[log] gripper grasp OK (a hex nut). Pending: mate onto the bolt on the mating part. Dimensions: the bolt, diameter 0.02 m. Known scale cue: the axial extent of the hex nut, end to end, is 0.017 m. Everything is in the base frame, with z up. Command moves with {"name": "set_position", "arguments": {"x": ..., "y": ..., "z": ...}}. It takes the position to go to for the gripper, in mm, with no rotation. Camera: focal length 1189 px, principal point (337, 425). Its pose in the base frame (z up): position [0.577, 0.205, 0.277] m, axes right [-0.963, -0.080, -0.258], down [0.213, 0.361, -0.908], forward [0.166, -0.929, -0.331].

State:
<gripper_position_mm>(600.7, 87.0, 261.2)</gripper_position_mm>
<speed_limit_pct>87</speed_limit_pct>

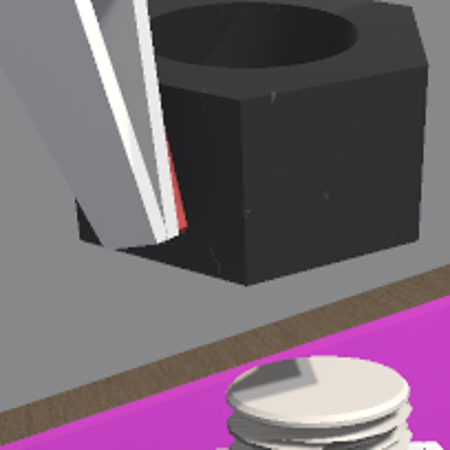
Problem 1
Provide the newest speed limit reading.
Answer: 87%
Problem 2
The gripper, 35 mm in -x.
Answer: {"name": "set_position", "arguments": {"x": 565.7, "y": 87.0, "z": 261.2}}
